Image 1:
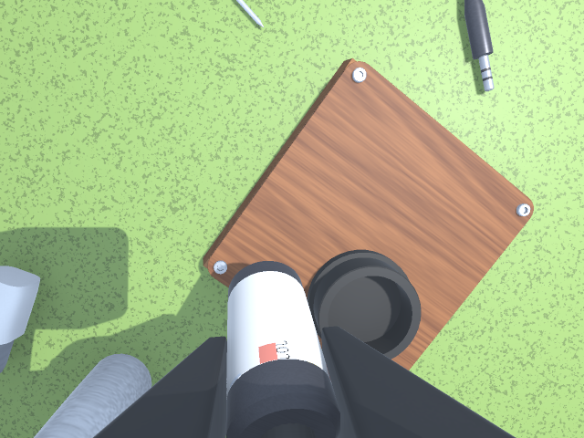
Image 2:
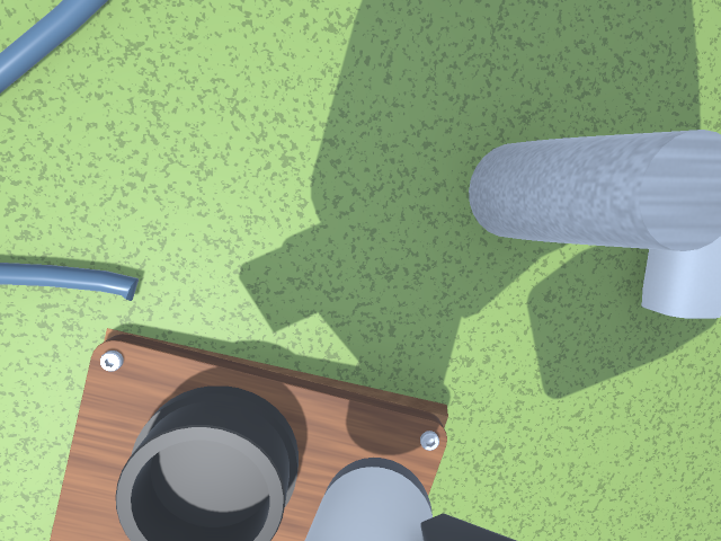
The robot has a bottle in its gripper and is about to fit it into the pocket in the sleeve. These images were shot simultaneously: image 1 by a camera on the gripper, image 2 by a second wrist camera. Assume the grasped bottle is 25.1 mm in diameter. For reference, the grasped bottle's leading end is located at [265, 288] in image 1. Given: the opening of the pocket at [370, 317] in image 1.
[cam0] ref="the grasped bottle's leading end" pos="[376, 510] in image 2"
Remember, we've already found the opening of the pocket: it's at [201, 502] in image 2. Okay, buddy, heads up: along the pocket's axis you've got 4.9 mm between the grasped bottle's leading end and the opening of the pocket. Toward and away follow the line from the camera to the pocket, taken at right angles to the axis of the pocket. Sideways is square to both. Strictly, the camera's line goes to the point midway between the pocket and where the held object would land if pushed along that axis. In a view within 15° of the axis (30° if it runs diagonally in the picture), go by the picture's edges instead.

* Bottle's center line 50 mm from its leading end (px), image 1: [284, 428]
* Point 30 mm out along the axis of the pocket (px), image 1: [401, 361]
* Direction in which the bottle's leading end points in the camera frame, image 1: [-0.15, -0.43, 0.89]
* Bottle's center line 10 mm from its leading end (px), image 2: [374, 533]
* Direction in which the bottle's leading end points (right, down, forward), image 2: [0.10, 0.09, 0.99]
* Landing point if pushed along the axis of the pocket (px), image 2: [374, 496]
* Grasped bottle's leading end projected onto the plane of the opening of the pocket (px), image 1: [265, 284]

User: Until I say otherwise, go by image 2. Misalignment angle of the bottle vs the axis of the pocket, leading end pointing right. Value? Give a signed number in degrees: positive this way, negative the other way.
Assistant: +12

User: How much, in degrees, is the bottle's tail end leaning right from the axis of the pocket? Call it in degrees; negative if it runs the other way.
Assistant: -12

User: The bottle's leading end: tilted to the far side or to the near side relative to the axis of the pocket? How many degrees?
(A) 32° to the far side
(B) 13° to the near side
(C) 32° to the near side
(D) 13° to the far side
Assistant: D

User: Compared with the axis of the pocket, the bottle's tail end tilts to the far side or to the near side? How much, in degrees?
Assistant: Near side, 13°
